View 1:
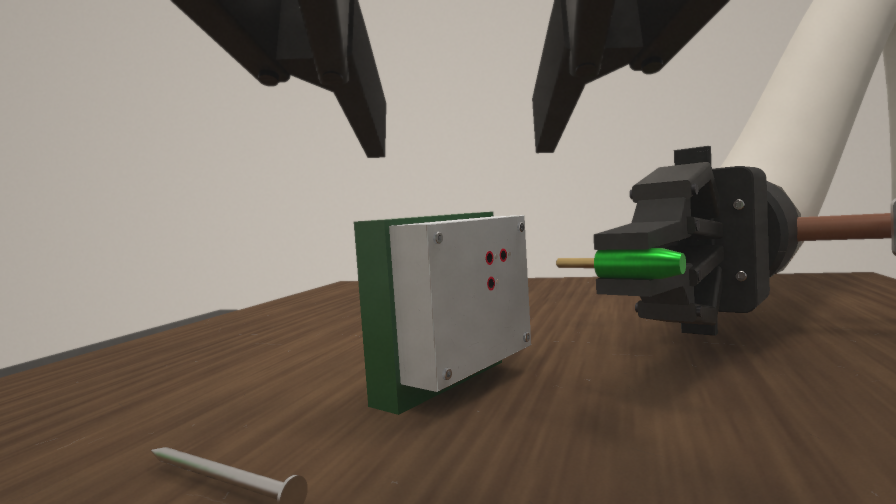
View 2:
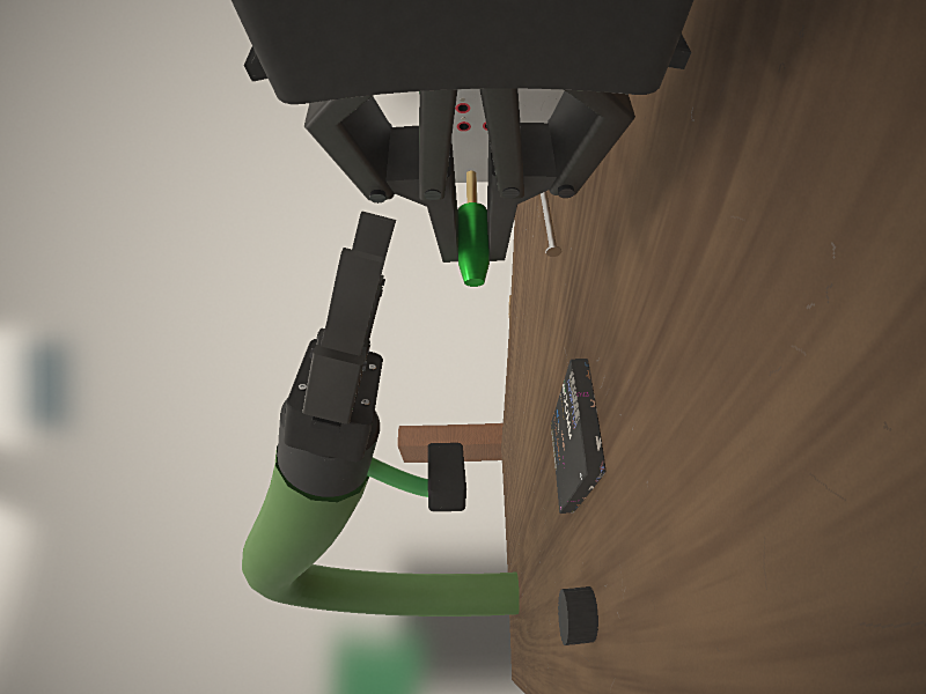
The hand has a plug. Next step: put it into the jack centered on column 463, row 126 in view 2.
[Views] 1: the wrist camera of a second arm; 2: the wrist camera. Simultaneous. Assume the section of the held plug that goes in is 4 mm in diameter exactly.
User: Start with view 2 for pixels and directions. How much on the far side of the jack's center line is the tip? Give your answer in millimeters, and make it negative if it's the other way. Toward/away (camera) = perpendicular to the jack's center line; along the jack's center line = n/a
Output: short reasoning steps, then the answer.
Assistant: View 2: tip at (471, 172), jack at (463, 126)
View 1: tip at (557, 262), jack at (489, 257)
Let g be the gap along the axis, d the offset away from view 2's camera, and s the offset to the right in view 2
s ≈ 2.2 mm
In view 2 it looks 18.4 mm out along the axis: 0.7 g + 0.72 d - 0.01 s = 18.4
In view 1 it looks 27.2 mm out along the axis: 0.83 g - 0.55 d + 0.07 s = 27.2
Solving: g = 30.1 mm, d = -3.7 mm
So: -3.7

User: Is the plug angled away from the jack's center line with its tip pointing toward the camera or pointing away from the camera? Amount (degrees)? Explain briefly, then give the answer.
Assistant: If it were straight, the plug would be seen about 50° from end-on
It's seen about 52° from end-on
Its back end leans 52 - 50 = 2° away from the camera, so its tip points toward the camera
So: 2° toward
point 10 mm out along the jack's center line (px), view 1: (509, 258)
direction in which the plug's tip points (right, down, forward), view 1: [-0.76, 0.01, 0.66]
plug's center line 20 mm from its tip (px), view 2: (472, 214)
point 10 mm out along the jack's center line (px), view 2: (464, 142)
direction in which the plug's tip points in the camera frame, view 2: [-0.01, -0.96, 0.28]
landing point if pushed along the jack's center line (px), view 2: (468, 120)
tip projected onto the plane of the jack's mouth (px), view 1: (494, 262)
